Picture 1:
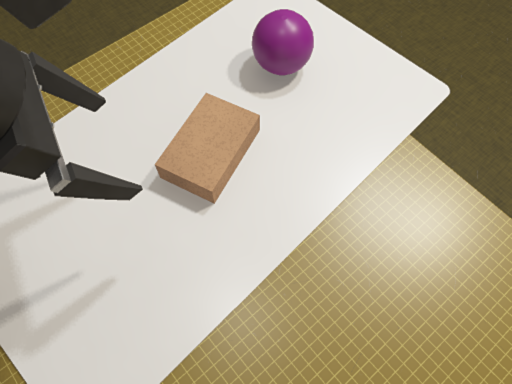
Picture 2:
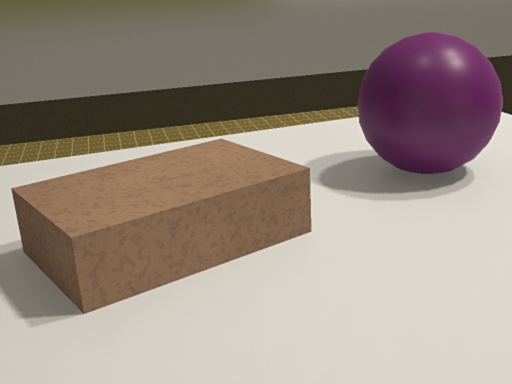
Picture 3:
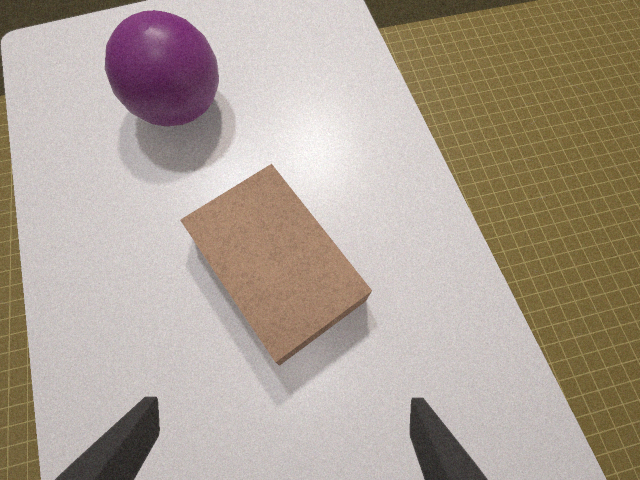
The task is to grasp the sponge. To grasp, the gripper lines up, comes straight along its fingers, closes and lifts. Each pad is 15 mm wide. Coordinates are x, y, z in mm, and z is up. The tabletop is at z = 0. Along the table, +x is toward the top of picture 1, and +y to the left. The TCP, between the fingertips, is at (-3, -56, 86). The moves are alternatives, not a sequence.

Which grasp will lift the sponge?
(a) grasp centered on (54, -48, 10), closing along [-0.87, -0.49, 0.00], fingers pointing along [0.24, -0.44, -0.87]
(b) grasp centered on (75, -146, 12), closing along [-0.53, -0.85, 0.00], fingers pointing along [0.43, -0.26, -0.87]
(b)

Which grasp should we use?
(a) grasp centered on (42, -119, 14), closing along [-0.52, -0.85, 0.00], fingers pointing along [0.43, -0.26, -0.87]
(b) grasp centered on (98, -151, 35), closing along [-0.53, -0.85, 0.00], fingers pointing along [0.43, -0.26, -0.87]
(a)

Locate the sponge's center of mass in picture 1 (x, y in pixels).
(210, 146)
